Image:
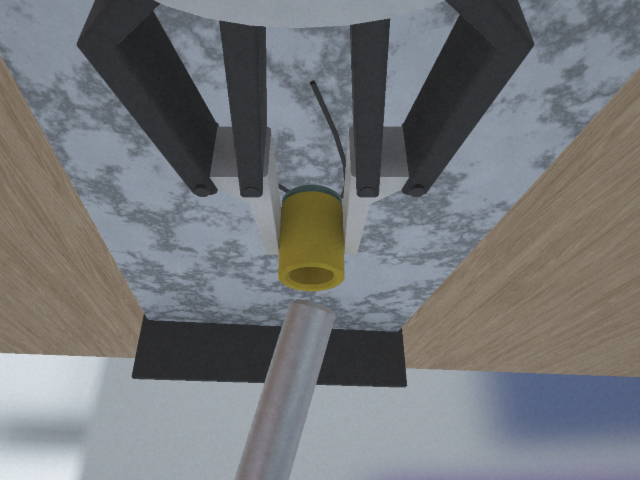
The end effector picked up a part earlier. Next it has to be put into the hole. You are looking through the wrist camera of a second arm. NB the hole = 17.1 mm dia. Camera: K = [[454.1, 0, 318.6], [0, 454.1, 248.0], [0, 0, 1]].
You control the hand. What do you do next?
Tilt the part's back end 16 degrees to the right and 14 degrees toward the viewer, pivoting on its tip. Move the part 1 mm to the left and 5 mm away from the viewer. Then push it straight in.
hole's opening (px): [311, 278]
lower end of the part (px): [313, 304]
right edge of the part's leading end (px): [331, 310]
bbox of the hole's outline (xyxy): [288, 268, 334, 287]
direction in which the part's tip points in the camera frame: [0.28, -0.93, 0.25]
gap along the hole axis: 13 mm
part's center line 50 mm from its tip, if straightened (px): [312, 461]
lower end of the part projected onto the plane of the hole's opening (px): [313, 272]
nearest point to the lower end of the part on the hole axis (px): [311, 310]
